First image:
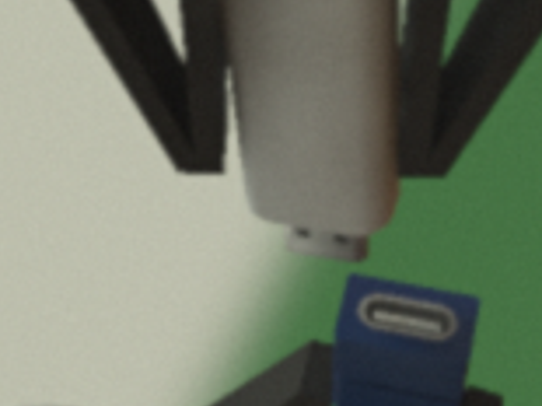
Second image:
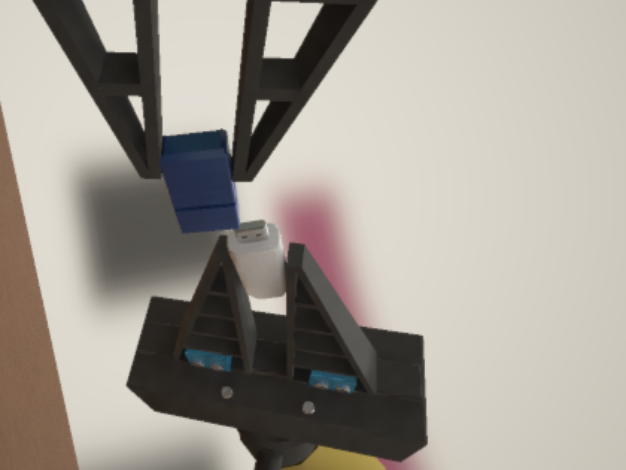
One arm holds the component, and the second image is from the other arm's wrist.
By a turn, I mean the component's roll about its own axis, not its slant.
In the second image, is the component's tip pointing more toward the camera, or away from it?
Toward

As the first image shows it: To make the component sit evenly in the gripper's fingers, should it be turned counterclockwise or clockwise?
Counterclockwise

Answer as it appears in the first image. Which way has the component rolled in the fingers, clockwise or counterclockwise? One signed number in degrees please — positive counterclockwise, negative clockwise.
-14
